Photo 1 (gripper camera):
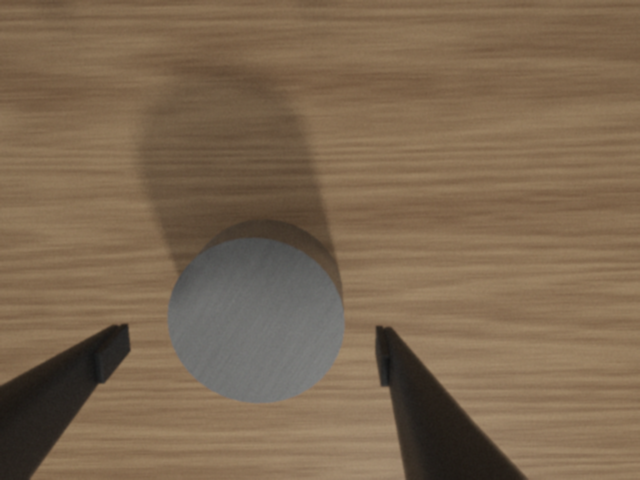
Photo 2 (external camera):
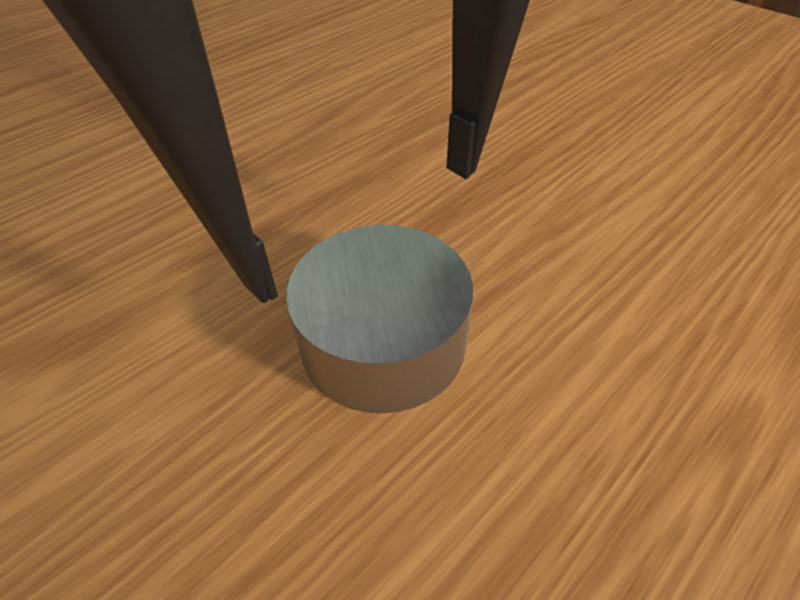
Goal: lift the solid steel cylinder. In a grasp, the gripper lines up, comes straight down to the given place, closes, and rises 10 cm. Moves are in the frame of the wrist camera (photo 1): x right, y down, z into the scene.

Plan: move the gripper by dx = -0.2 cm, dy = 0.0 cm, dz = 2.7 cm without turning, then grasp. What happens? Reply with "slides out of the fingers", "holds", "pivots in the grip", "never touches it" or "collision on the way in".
holds

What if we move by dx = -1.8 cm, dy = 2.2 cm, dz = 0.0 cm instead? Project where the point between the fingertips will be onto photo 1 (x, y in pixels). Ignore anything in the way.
[190, 412]

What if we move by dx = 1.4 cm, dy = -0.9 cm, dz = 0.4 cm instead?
[300, 304]
